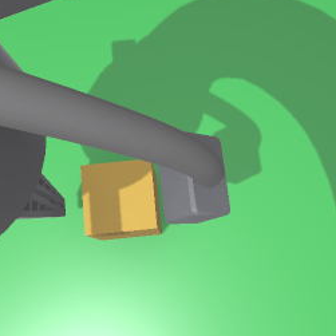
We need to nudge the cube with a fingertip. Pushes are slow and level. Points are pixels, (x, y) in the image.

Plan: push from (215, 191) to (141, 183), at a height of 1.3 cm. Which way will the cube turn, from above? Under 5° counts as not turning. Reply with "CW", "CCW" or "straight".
CCW
